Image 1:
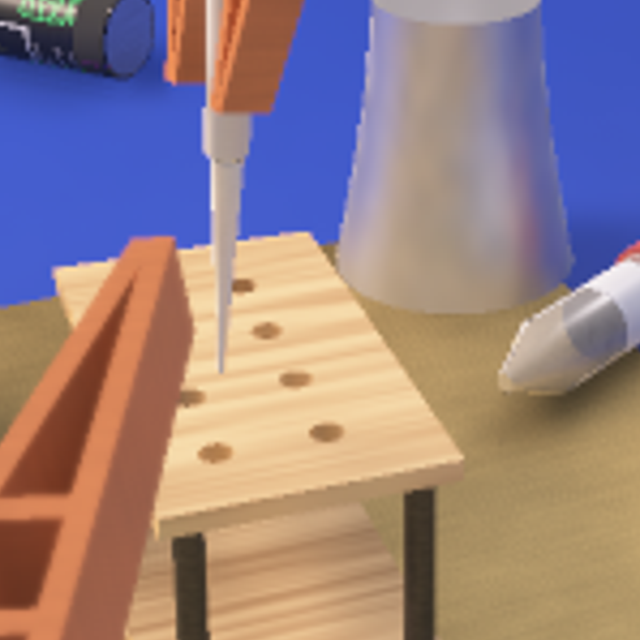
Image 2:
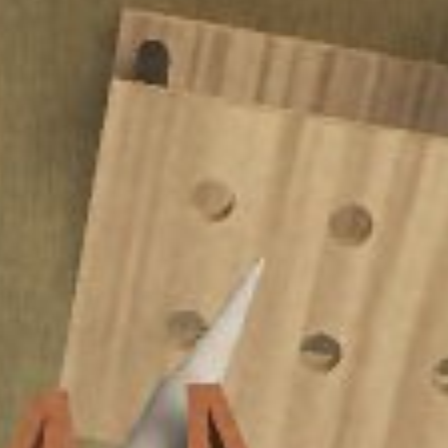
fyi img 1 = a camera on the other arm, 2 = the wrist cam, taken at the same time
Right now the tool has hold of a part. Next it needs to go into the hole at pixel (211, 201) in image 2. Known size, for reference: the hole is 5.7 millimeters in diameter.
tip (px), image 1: [221, 371]
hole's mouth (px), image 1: [215, 453]
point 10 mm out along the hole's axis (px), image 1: [213, 397]
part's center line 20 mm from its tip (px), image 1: [223, 271]
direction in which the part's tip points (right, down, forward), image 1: [-0.10, 0.83, 0.55]
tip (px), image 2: [260, 261]
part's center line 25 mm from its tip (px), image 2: [221, 336]
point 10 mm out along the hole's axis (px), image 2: [212, 228]
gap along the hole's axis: 10.6 mm
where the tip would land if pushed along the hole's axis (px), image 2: [256, 231]
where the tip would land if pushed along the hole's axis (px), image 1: [223, 429]
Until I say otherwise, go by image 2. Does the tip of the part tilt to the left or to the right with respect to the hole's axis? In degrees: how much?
12 degrees right
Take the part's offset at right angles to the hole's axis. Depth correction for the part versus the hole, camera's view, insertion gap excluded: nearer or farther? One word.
nearer
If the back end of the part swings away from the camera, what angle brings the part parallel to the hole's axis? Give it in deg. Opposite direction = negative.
3
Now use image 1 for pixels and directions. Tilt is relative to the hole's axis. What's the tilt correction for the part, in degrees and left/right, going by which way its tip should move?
3° right
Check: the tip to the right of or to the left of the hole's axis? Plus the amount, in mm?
1.4 mm right
